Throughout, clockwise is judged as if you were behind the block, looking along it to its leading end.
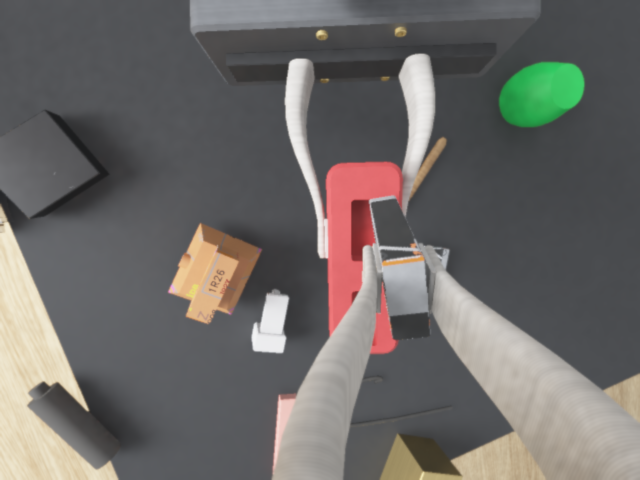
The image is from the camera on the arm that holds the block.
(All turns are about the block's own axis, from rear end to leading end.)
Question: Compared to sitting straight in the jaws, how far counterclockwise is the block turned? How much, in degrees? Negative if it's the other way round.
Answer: +9

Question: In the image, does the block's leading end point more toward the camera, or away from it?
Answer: away

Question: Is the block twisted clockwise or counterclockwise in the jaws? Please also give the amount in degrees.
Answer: counterclockwise, 9°
